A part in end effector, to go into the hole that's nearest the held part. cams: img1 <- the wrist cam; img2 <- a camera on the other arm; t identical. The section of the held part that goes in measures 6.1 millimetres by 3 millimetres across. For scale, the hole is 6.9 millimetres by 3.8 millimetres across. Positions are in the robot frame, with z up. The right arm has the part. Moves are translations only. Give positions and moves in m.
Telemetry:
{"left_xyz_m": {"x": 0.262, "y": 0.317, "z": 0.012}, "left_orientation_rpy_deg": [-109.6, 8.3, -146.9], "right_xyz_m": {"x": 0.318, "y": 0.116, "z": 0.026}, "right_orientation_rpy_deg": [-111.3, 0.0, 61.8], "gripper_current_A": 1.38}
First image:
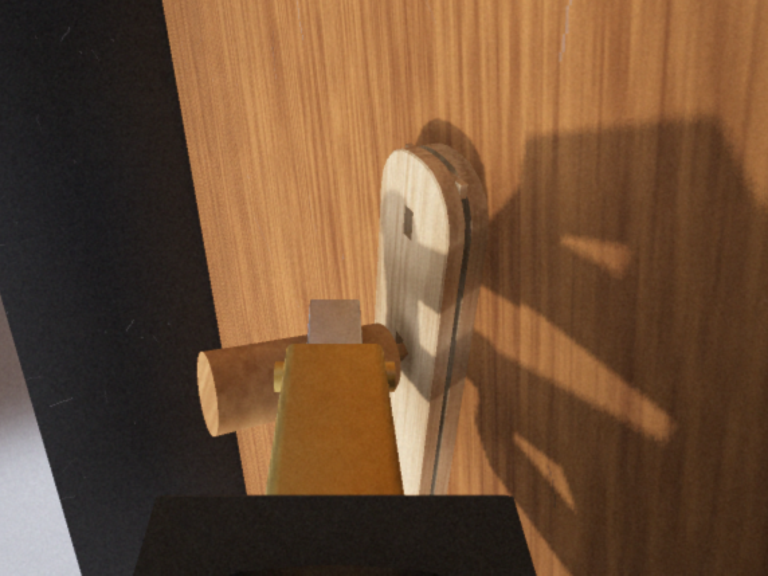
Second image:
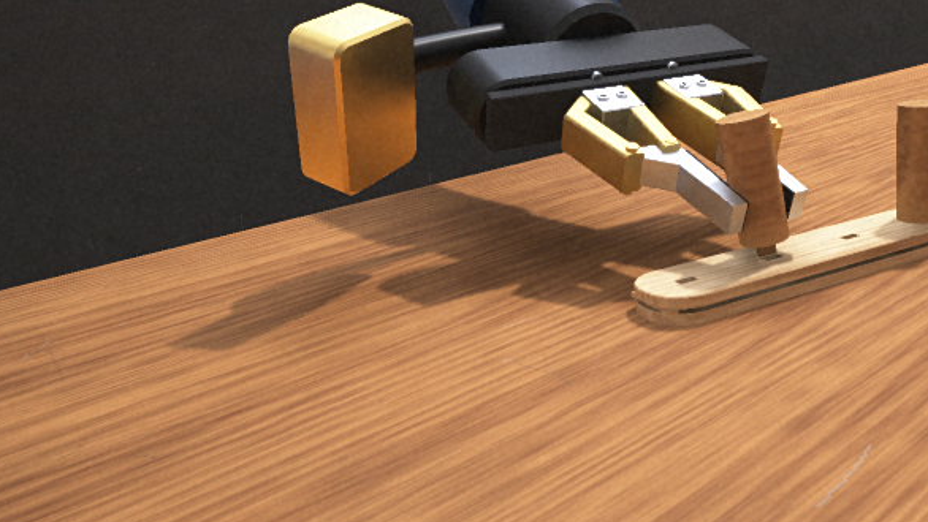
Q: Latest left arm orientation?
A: [-109.6, 8.3, -146.9]

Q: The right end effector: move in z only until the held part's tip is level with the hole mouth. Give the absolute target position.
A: {"x": 0.318, "y": 0.116, "z": 0.025}

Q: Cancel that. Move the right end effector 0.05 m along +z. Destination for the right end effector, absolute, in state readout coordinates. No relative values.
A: {"x": 0.318, "y": 0.116, "z": 0.076}
